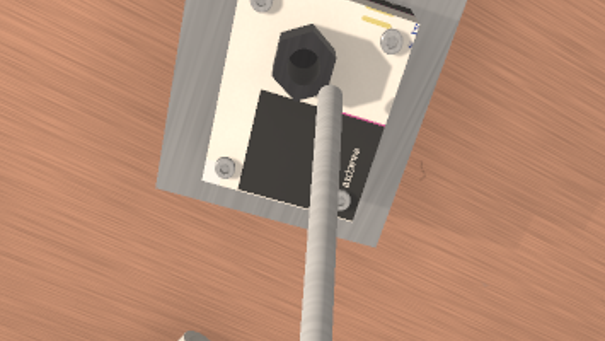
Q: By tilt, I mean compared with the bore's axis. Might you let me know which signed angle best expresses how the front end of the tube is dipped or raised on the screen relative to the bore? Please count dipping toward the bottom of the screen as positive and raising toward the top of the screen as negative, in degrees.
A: -17°
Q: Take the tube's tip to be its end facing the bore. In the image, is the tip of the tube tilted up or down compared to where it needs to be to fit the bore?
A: up
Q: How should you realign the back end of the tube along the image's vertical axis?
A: Tilt it up
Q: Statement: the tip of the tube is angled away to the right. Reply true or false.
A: true
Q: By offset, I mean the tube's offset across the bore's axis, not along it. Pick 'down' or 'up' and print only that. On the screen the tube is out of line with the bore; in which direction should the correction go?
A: up
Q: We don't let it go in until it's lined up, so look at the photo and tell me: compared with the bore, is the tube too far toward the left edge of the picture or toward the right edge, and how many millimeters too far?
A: Toward the right edge, 6.6 mm
